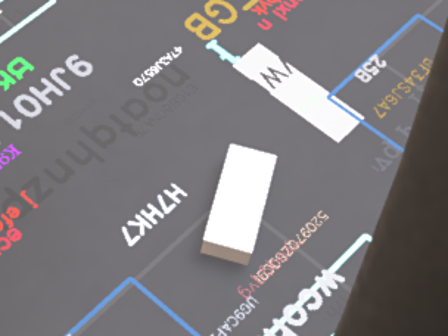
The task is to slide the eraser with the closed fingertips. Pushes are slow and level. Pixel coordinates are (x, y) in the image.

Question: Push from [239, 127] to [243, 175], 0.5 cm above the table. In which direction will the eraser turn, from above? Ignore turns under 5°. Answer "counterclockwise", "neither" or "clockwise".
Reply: neither
